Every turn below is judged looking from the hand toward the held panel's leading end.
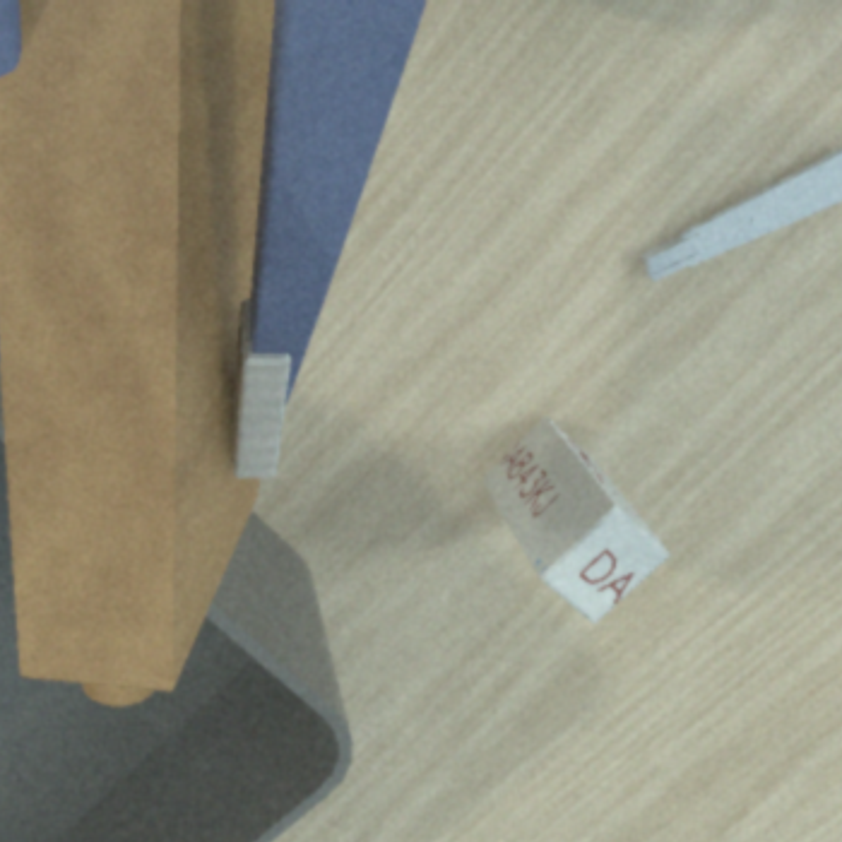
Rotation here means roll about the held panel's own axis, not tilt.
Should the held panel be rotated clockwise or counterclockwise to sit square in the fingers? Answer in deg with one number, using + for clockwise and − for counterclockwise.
-12
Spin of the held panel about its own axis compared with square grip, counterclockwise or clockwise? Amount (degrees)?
12 degrees clockwise
